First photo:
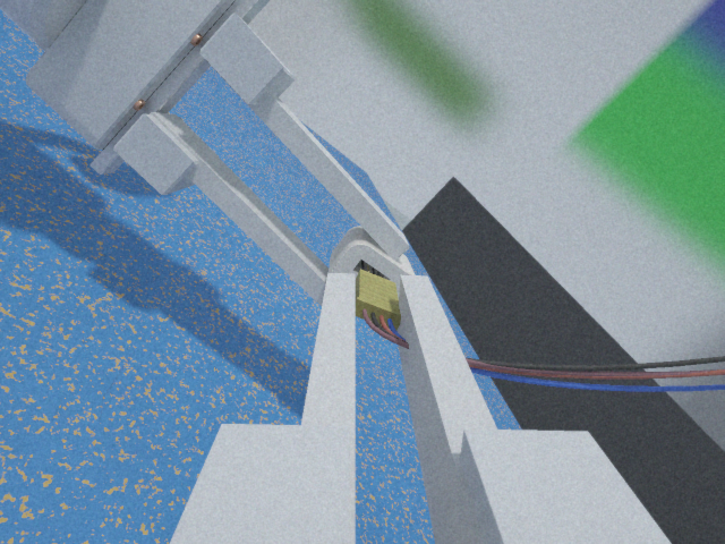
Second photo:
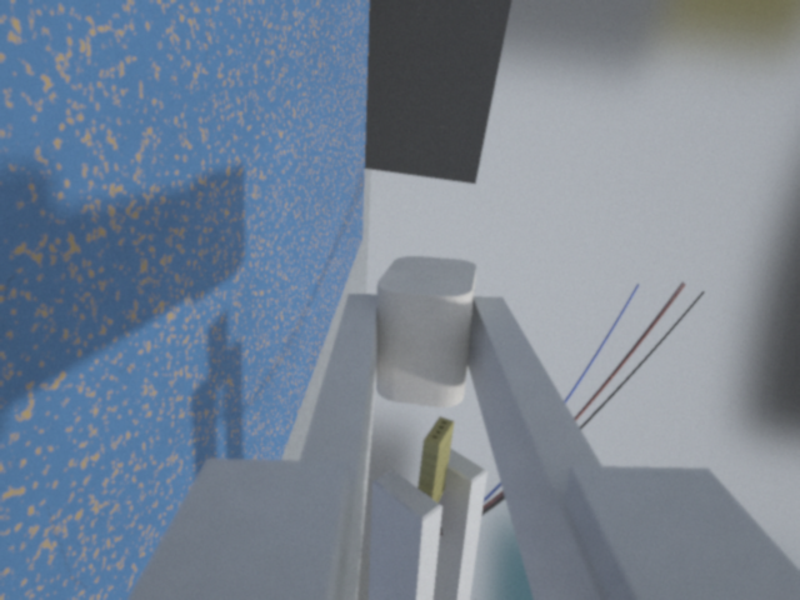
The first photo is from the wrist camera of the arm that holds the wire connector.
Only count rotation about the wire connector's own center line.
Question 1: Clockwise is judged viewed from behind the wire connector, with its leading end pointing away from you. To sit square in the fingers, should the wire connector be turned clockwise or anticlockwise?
Anticlockwise

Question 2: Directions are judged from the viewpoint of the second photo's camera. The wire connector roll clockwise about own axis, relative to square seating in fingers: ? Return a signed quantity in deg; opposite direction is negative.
-20.6

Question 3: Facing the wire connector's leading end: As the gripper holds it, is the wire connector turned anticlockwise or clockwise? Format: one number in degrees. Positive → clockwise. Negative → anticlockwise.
-20.6

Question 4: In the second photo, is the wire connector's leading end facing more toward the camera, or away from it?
Toward
